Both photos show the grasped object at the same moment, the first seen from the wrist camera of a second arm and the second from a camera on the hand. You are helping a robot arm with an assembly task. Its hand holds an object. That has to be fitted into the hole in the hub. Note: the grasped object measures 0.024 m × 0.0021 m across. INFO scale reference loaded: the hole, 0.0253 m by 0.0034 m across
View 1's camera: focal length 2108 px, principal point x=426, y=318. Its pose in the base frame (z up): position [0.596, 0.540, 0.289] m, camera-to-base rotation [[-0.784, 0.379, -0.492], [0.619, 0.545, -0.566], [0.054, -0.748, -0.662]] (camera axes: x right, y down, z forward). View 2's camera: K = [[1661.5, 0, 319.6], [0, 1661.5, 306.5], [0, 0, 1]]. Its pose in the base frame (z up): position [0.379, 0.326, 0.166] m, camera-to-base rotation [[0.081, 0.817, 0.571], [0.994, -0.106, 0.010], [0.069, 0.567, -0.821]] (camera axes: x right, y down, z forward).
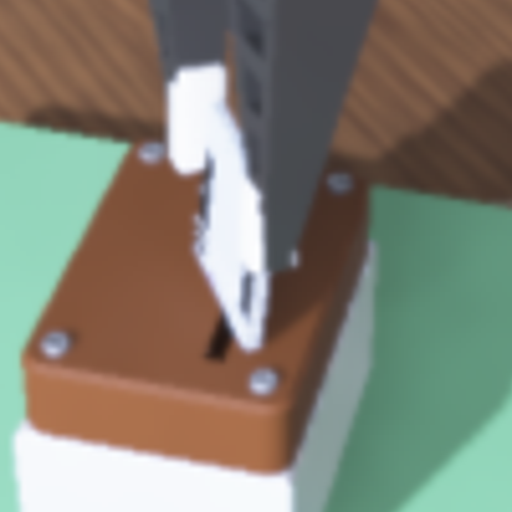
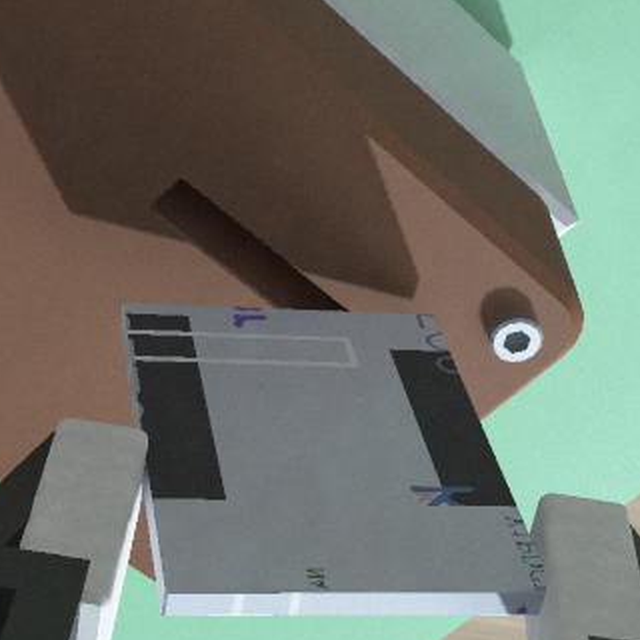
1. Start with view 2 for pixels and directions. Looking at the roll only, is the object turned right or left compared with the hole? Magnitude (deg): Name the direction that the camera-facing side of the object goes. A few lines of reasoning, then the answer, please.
Across its leading end, its midline runs from x=121, y=313 to x=430, y=325
Matched to the hole, that would run from x=161, y=232 to x=386, y=398
So it's rolled about 36° left
Answer: 36° left

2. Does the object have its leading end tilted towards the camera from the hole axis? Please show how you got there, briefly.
If it were straight, the object would be seen about 35° from end-on
It's seen about 34° from end-on
Its back end leans 35 - 34 = 1° towards the camera, so its leading end points away from the camera
Answer: no

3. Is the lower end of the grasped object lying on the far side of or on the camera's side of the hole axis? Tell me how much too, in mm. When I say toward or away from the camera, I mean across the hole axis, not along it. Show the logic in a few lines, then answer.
View 2: leading end at x=279, y=319, hole at x=288, y=290
View 1: leading end at x=226, y=297, hole at x=234, y=309
Let g be the gap along the axis, d the offset away from view 2's camera, and s the offset to the right in view 2
s ≈ -0.9 mm
In view 2 it looks 2.1 mm out along the axis: 0.56 g + 0.83 d + 0.01 s = 2.1
In view 1 it looks 1.9 mm out along the axis: 0.75 g - 0.36 d - 0.55 s = 1.9
Solving: g = 2.3 mm, d = 1.0 mm
Answer: 1.0 mm to the far side

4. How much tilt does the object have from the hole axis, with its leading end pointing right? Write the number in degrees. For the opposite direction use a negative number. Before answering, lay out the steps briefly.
Leading end at x=279, y=319
30 mm back along its center line: x=355, y=582
If it were straight, that would be at x=303, y=600
The difference has a component of 53.9 px right
At about 16.38 px/mm, that's 53.9 / 16.38 = 3.3 mm
Its back end leans asin(3.3 / 30) = 6° that way, so its leading end points left
Answer: -6
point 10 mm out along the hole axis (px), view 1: x=233, y=262
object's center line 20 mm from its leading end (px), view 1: x=236, y=207
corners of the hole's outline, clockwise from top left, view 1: x=244, y=259, x=264, y=262, x=223, y=361, x=202, y=358
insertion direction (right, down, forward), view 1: [-0.05, 0.75, 0.66]
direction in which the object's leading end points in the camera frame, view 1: [-0.14, 0.69, 0.71]
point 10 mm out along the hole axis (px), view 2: x=295, y=368
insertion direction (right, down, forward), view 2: [-0.07, -0.57, 0.82]
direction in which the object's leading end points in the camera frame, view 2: [-0.18, -0.53, 0.83]
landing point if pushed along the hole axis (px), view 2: x=277, y=302
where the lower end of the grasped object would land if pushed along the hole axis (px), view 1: x=226, y=308
